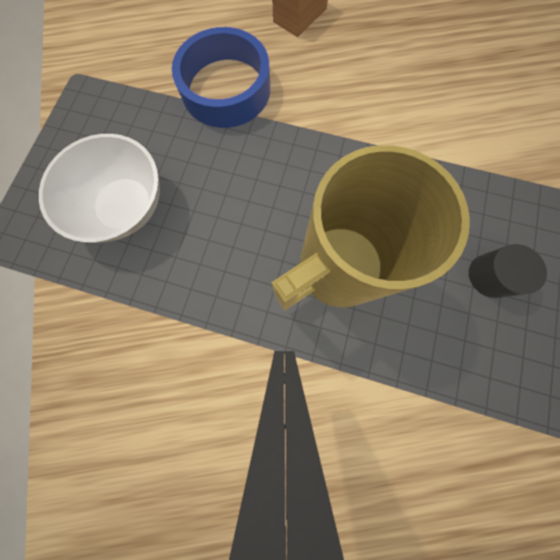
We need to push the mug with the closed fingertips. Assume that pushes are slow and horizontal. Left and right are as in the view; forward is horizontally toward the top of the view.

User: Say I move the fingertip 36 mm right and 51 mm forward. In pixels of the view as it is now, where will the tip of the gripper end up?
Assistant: (347, 261)

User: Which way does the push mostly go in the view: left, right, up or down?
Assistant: up

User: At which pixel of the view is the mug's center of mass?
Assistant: (348, 255)

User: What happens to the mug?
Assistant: It slides along with almost no turn.

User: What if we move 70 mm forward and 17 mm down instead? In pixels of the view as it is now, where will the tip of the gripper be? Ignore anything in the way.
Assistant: (283, 240)

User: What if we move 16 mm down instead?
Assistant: (284, 354)

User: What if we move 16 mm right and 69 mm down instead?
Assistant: (304, 346)

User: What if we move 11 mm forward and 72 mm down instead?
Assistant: (284, 332)
